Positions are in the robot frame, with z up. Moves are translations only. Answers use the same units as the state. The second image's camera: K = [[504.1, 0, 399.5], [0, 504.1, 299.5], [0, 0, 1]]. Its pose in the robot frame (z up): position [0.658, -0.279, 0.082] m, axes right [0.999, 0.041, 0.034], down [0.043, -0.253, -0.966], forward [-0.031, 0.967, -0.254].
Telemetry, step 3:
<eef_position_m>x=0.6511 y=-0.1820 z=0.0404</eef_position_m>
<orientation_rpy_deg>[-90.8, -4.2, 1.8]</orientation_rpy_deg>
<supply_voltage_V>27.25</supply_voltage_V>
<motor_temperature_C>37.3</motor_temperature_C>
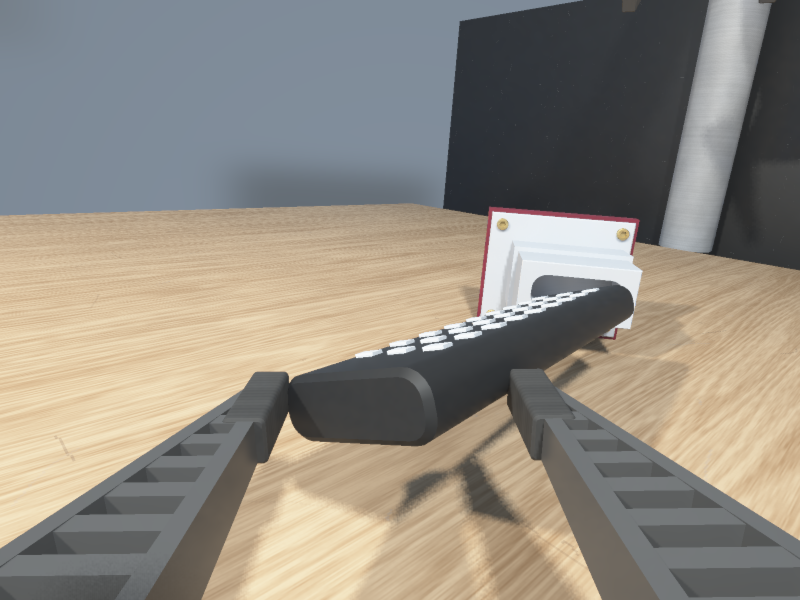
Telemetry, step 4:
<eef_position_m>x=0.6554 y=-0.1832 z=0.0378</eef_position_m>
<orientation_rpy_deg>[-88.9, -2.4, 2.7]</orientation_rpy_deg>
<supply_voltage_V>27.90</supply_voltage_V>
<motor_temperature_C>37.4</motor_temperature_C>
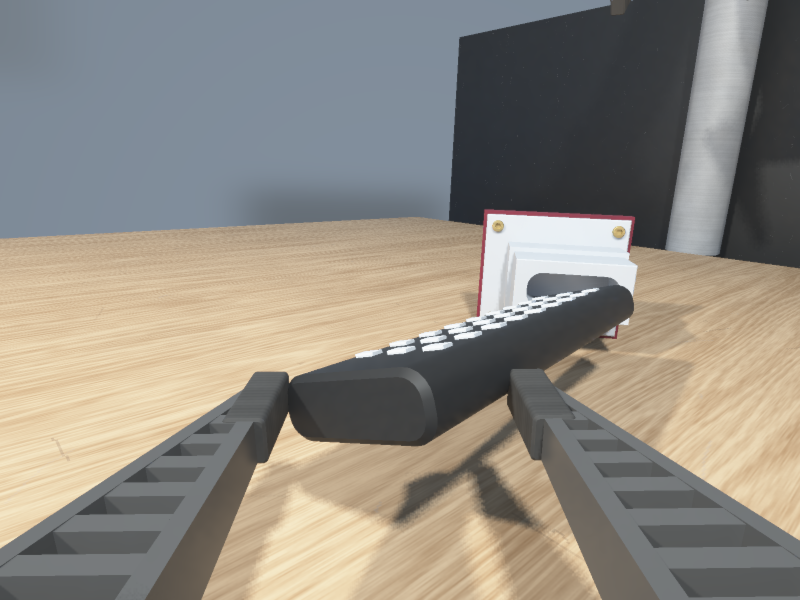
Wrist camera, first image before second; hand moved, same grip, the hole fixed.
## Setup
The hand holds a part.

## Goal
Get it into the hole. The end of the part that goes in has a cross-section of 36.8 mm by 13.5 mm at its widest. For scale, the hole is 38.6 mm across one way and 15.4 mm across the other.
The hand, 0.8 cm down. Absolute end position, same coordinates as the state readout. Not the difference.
x=0.6554 y=-0.1832 z=0.0298

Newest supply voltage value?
27.90 V

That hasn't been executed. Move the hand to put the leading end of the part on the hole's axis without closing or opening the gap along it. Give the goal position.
x=0.6553 y=-0.1832 z=0.0379

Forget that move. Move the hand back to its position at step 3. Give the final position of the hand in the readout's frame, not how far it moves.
x=0.6511 y=-0.1820 z=0.0404
